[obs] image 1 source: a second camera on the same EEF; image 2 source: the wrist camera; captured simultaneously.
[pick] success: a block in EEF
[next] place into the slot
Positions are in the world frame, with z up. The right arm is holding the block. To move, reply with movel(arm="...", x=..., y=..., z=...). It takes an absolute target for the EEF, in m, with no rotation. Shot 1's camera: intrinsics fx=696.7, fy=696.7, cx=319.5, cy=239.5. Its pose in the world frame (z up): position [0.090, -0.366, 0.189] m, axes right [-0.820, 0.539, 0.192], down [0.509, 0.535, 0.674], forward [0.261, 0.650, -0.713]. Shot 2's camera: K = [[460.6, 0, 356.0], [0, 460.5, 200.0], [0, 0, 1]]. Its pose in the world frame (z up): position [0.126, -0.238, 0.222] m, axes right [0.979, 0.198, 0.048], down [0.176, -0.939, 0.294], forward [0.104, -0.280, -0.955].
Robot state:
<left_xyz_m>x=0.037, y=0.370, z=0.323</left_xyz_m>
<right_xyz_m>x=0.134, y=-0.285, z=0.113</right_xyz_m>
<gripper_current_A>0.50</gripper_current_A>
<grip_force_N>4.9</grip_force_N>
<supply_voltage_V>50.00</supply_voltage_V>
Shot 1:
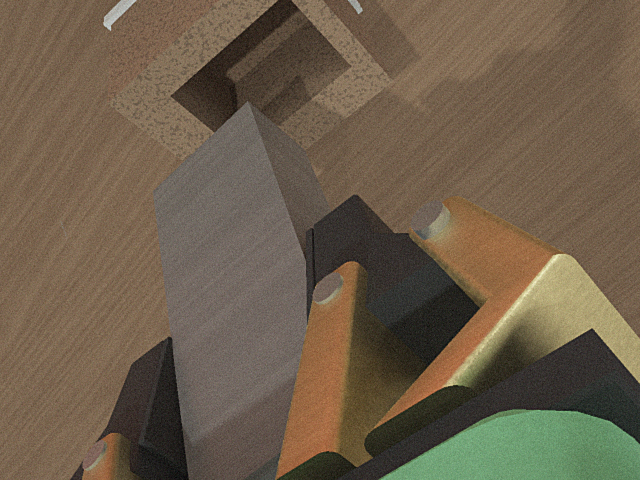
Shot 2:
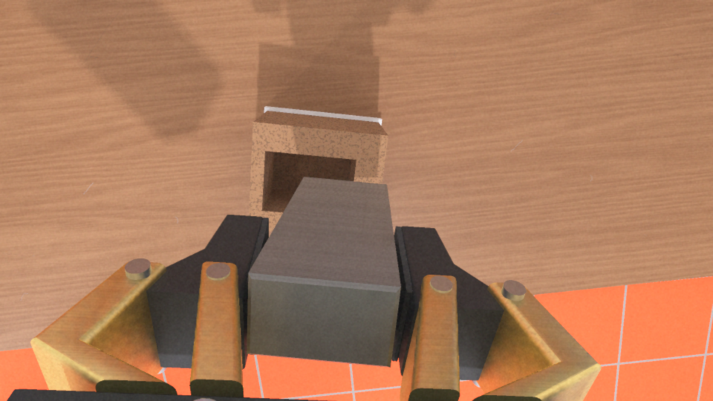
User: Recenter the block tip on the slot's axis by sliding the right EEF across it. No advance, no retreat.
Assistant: movel(arm="right", x=0.121, y=-0.286, z=0.113)
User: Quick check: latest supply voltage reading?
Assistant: 50.00 V
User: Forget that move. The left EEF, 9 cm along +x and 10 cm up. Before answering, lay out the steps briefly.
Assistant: Now at x=0.037, y=0.370, z=0.323
Move by x=0.090, y=0.000, z=0.100
x: 0.037 + 0.090 = 0.127
y: 0.370 + 0.000 = 0.370
z: 0.323 + 0.100 = 0.423
=> movel(arm="left", x=0.127, y=0.370, z=0.423)
